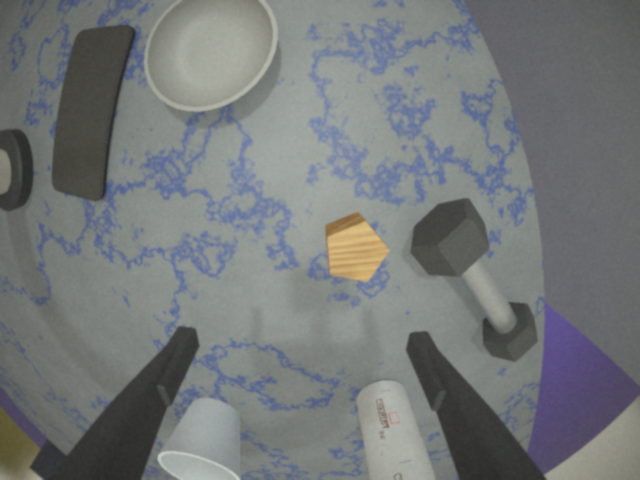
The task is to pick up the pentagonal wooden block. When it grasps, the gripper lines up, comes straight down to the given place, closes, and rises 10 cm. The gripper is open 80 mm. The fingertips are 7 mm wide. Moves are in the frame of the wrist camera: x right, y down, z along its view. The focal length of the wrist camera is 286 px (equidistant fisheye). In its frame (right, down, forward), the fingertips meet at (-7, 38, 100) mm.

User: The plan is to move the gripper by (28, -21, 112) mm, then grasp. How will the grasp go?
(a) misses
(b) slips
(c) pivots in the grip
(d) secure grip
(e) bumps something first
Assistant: d
